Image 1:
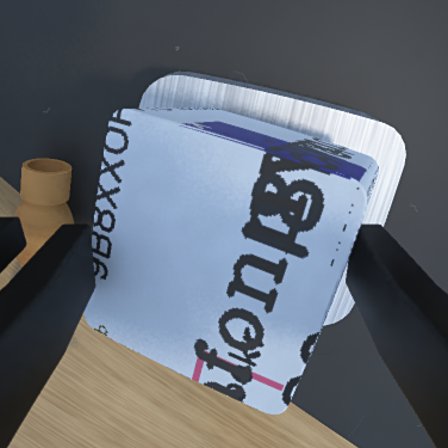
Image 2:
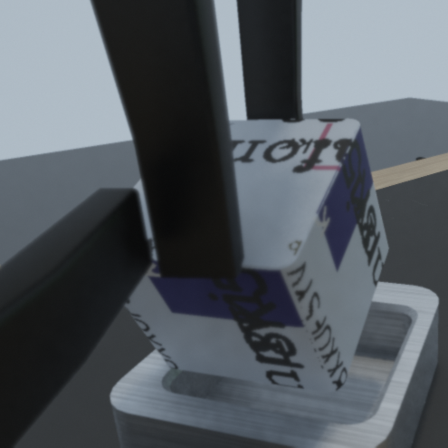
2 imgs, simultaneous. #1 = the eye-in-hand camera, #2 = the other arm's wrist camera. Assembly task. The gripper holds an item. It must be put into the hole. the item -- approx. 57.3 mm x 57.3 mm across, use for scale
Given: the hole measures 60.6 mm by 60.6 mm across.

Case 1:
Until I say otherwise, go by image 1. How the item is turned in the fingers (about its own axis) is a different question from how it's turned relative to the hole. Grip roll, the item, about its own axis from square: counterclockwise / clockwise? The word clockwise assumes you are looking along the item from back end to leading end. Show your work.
Across its leading end, its midline runs from [185, 189] to [352, 250]
Square in the fingers, that would run from [183, 210] to [356, 228]
So it's rolled about 14° clockwise
So: clockwise

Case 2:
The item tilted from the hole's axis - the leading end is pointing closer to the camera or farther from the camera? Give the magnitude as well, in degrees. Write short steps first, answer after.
Leading end at [265, 218]
30 mm back along its center line: [230, 244]
If it were straight, that would be at [275, 262]
The difference has a component of 21.9 px closer to the camera
At about 3.58 px/mm, that's 21.9 / 3.58 = 6.1 mm
Its back end leans asin(6.1 / 30) = 12° that way, so its leading end points farther from the camera
So: 12° farther

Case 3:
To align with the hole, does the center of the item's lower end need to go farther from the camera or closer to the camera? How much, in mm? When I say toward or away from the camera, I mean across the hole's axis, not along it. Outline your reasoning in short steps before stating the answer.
Image 1: leading end at [265, 218], hole at [248, 220]
Image 2: leading end at [283, 301], hole at [301, 343]
Let g be the gap along the axis, d the offset away from image 1's camera, and s the offset to the right in image 1
s ≈ 5.4 mm
In image 1 it looks 0.2 mm out along the axis: 0.38 g + 0.92 d - 0.04 s = 0.2
In image 2 it looks 13.5 mm out along the axis: 0.85 g - 0.02 d + 0.52 s = 13.5
Solving: g = 12.5 mm, d = -4.7 mm
So: 4.7 mm farther

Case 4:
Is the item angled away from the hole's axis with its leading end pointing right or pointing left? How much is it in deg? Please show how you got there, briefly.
Leading end at [265, 218]
30 mm back along its center line: [230, 244]
If it were straight, that would be at [275, 262]
The difference has a component of 41.4 px left
At about 3.98 px/mm, that's 41.4 / 3.98 = 10.4 mm
Its back end leans asin(10.4 / 30) = 20° that way, so its leading end points right
So: 20° right
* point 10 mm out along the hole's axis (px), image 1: [250, 232]
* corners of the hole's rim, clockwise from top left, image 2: [160, 385], [258, 290], [415, 309], [364, 423]
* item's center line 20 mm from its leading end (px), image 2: [264, 257]
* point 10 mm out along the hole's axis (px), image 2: [298, 315]
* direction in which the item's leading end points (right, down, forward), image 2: [0.19, 0.74, 0.65]
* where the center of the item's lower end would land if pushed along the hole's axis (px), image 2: [286, 335]
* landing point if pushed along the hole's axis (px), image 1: [261, 204]

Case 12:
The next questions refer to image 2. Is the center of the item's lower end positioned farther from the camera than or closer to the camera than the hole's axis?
farther

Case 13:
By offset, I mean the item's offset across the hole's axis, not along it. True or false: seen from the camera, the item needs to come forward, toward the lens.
True
